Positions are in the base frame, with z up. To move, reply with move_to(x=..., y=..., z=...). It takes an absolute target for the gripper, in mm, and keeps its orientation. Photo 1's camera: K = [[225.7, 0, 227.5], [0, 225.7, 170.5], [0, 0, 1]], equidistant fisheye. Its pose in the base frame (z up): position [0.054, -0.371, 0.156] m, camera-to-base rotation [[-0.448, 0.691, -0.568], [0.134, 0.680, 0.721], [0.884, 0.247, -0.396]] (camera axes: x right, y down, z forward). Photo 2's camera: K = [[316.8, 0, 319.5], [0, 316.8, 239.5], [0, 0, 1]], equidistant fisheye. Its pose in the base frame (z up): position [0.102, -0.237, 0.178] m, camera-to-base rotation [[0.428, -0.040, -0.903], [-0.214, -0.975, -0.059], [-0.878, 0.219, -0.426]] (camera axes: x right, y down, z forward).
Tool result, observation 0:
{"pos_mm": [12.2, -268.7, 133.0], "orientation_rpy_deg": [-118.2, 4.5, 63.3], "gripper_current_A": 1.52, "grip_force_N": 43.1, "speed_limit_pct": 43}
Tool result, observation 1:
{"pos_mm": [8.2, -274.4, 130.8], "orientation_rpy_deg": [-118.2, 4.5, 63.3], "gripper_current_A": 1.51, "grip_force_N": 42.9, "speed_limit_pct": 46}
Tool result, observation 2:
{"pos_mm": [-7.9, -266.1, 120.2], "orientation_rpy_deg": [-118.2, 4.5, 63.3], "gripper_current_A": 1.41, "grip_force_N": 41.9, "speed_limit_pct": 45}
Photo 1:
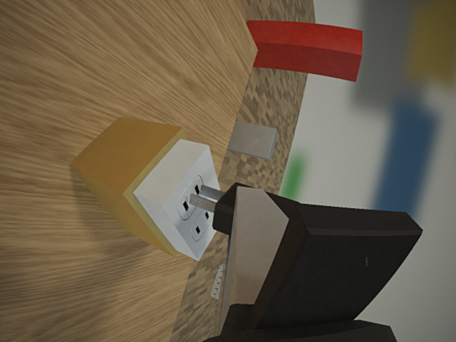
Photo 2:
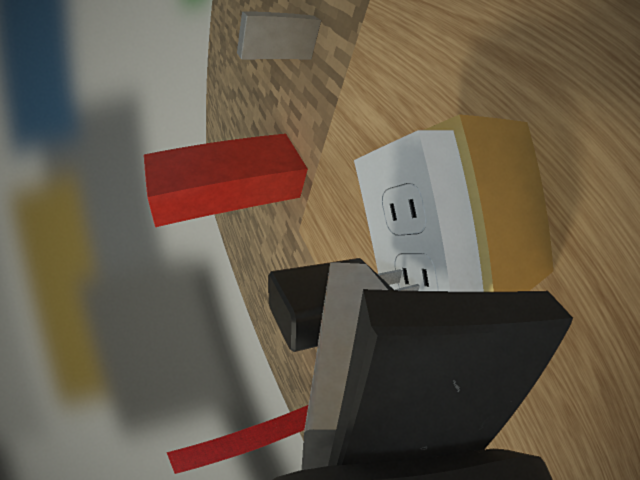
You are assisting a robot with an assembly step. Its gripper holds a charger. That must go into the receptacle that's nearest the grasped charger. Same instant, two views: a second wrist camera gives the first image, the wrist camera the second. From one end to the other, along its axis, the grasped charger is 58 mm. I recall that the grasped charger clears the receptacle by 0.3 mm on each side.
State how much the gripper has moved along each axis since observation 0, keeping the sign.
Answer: [-20.1, 2.6, -12.8]
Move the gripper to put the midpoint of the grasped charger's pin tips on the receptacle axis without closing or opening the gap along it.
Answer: move_to(x=-5.5, y=-263.8, z=120.2)
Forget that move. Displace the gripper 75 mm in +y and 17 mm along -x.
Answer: move_to(x=-24.9, y=-191.1, z=120.2)
